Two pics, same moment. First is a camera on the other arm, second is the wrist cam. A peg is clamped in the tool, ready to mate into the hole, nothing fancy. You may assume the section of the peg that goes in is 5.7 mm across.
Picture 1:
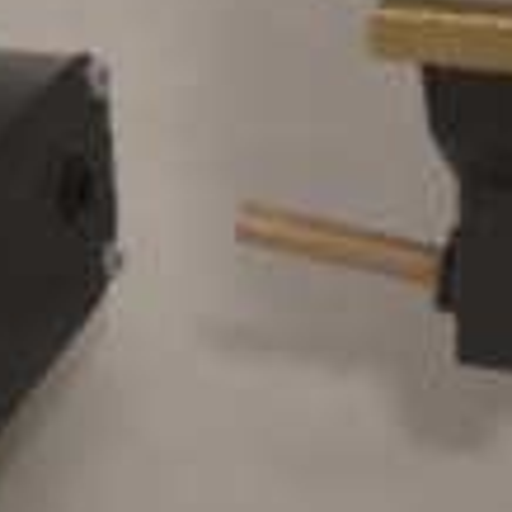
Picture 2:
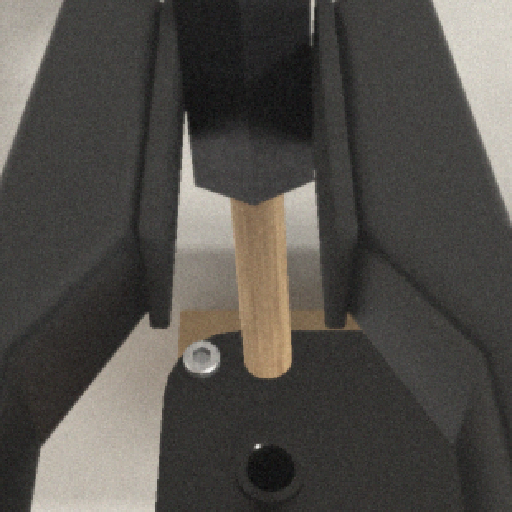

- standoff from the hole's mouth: 23.4 mm
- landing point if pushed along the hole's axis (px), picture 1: (87, 205)
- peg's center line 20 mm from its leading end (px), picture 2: (259, 235)
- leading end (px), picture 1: (240, 220)
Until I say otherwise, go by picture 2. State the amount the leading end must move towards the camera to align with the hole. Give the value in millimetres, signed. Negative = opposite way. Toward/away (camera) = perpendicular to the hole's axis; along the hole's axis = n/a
2.7
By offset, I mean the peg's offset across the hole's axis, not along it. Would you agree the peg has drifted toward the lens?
No
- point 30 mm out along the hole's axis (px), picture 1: (283, 208)
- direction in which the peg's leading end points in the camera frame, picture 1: [-0.92, -0.20, 0.34]
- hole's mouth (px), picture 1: (84, 189)
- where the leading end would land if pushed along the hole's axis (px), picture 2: (265, 447)
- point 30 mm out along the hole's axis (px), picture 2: (274, 350)
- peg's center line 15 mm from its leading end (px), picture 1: (342, 244)
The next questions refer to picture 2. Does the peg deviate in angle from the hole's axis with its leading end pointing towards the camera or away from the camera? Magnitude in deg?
towards, 10.0°
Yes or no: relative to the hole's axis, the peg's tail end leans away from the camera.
yes
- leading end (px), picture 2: (268, 359)
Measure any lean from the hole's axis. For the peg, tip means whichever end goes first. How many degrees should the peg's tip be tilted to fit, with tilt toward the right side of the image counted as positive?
-3.7°
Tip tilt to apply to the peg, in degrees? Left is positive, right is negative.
+3.7°
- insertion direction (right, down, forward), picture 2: [0.00, 0.70, 0.71]
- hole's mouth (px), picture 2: (270, 466)
